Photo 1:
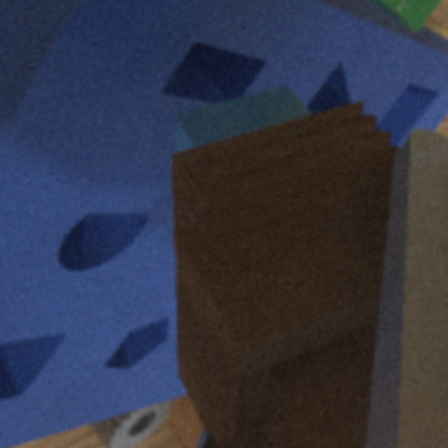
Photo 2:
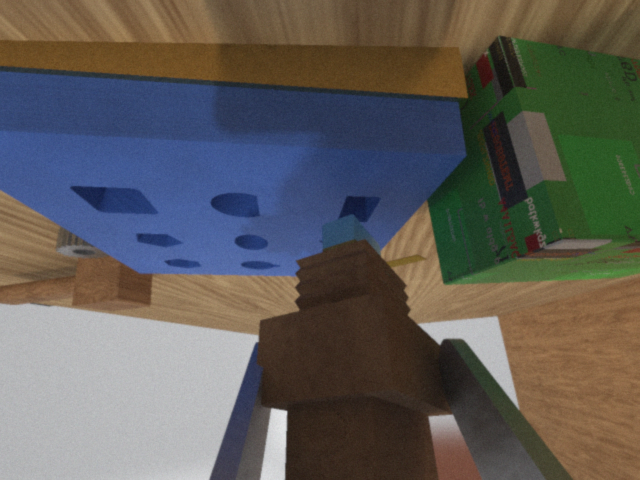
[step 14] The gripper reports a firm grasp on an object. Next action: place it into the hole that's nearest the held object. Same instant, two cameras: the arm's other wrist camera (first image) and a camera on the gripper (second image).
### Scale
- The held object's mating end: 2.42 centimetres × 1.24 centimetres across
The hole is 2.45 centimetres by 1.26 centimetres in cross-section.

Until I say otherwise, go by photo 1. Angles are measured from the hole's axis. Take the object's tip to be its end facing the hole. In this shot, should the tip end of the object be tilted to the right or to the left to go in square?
It should be tilted to the left.
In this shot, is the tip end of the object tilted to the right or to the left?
It's tilted to the right.
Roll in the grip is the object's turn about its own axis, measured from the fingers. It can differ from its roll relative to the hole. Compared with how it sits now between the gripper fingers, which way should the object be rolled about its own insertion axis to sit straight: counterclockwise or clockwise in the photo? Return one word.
clockwise
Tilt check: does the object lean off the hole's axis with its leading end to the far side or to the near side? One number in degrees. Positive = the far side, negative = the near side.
13
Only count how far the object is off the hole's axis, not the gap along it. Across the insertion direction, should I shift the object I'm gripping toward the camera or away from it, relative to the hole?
I should shift it away from the camera.
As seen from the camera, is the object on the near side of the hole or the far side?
near
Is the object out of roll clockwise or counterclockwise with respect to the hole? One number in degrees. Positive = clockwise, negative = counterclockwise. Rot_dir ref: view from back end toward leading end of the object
-36
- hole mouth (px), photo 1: (216, 76)
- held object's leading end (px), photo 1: (231, 122)
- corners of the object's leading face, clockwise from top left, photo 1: (176, 113), (286, 85), (281, 130), (176, 159)
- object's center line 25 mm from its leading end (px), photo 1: (291, 207)
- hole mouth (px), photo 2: (357, 210)
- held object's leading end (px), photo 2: (352, 234)
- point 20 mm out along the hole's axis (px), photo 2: (359, 260)
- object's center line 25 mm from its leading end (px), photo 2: (356, 297)
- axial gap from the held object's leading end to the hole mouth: 11 mm
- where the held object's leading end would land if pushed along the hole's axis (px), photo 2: (351, 206)
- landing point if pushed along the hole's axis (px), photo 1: (198, 86)
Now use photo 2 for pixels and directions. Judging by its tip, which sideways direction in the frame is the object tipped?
Left
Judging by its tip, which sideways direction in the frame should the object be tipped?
Right
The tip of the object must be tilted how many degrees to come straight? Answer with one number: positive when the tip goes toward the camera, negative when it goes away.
+14°
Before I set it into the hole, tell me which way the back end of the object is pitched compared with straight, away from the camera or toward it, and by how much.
Toward the camera by 14°
